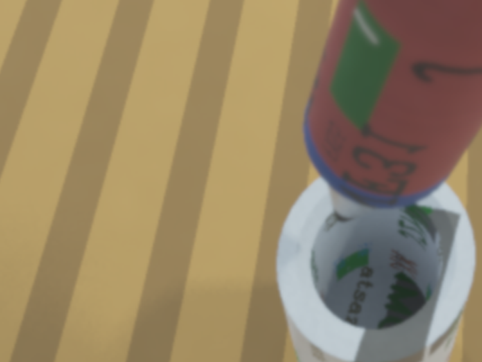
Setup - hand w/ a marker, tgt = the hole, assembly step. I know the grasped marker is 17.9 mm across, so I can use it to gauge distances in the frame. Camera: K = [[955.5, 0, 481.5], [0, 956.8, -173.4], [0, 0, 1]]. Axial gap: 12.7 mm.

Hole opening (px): [377, 253]
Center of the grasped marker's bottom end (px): [342, 215]
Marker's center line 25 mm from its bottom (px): [375, 145]
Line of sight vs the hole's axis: 16 deg
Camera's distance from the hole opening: 15.2 cm
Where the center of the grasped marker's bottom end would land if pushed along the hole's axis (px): [344, 245]
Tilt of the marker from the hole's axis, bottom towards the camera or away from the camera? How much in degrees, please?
1 deg away
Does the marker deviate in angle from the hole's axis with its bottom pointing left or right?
Left
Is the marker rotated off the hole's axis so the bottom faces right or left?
Left
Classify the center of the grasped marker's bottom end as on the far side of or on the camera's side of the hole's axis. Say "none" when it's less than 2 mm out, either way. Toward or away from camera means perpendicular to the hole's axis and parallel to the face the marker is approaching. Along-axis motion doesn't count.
none
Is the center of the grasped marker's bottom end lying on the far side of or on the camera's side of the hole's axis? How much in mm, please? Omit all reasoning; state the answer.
1.4 mm to the far side
